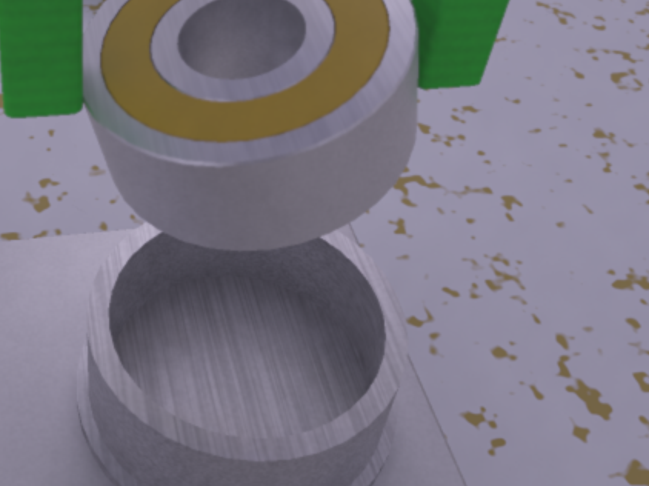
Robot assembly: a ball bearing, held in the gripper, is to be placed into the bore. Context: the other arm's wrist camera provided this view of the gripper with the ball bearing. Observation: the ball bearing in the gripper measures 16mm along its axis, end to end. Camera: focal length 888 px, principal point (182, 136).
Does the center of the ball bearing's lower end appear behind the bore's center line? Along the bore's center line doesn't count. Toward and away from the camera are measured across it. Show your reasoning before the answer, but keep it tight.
Leading end at (257, 123), bore at (246, 313)
Gap along the axis ≈ 33.3 mm
Pushed straight in, it lands at (235, 280)
Its miss has a component of 30.5 px away from the viewer
Scale that way ≈ 4.84 px/mm
Offset = 30.5 / 4.84 = 6.3 mm
=> yes
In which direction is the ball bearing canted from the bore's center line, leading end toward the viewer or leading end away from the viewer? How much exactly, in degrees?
away, 9°
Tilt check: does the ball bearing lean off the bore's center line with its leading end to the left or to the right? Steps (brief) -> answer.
Leading end at (257, 123)
10 mm back along its center line: (247, 71)
If it were straight, that would be at (265, 64)
The difference has a component of 16.3 px to the left
At about 7.63 px/mm, that's 16.3 / 7.63 = 2.1 mm
Its back end leans asin(2.1 / 10) = 12° that way, so its leading end points to the right
=> right
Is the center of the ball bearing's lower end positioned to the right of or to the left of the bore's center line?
left
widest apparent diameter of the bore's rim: 278 px
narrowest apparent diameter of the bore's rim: 220 px
